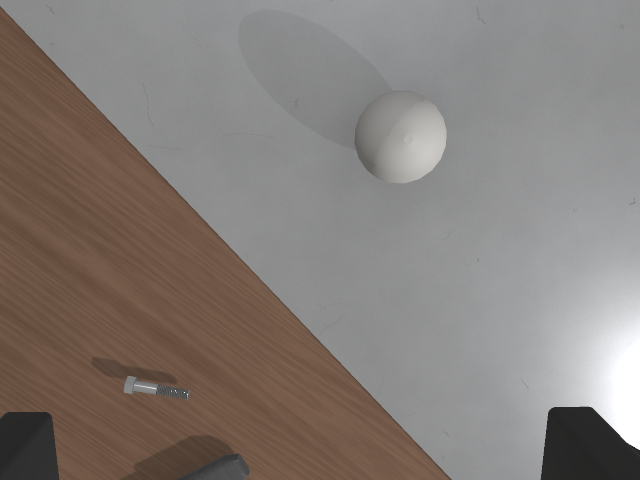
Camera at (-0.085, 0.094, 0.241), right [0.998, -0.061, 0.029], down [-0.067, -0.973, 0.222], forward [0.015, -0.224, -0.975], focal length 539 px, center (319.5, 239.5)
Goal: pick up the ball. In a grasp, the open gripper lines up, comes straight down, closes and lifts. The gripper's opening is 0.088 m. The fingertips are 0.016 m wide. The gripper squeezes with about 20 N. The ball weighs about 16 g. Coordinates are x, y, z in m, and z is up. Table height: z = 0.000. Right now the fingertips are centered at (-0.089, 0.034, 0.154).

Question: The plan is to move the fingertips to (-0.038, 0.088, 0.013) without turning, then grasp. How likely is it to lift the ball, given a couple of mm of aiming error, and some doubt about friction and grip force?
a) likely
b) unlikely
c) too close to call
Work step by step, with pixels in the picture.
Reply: Open fingertips: (312, 122) and (522, 123)
Their height above the table: 0.013 m
Way in: clear.
The fingers overlap it by 0.024 m from their tips.
Width at the pads: 0.036 m
Once gripped, the pads press on it head-on.
Weight: about 16 g
Center of mass: (399, 137), 0.006 m horizontally from the middle of where it's gripped
The pads can hold that.
Answer: a
